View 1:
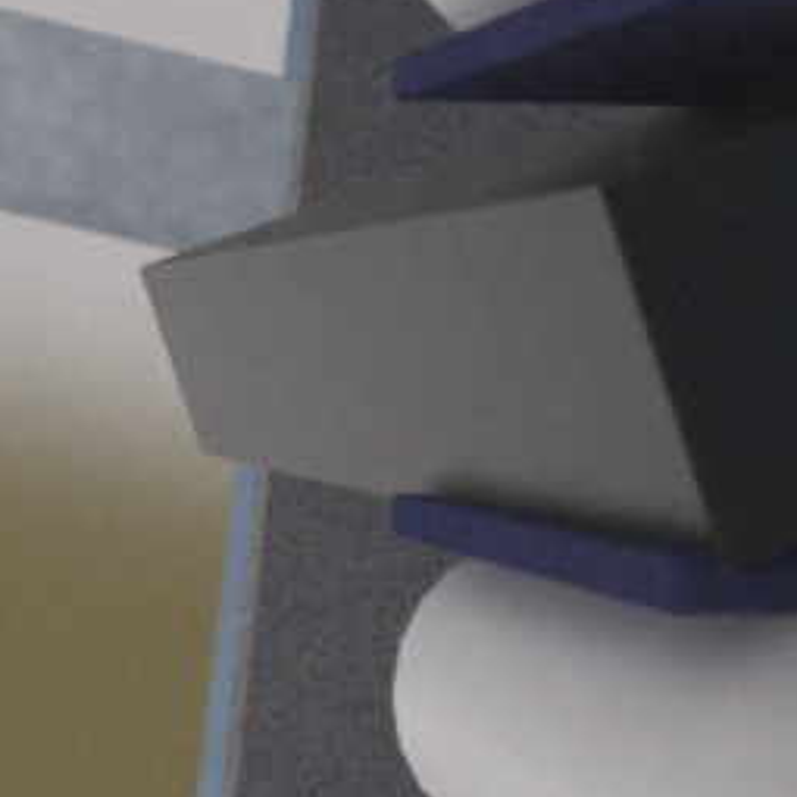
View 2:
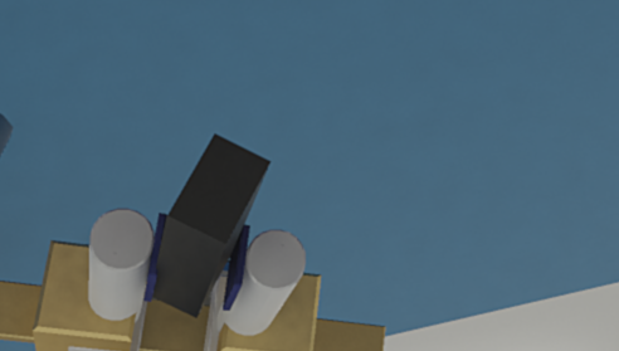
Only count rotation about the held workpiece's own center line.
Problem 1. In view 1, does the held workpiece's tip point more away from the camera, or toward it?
away
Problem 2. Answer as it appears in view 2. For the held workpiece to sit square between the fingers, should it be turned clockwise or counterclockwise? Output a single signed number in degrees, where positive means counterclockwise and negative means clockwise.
19
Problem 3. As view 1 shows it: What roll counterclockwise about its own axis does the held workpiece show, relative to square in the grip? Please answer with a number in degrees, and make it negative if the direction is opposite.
19
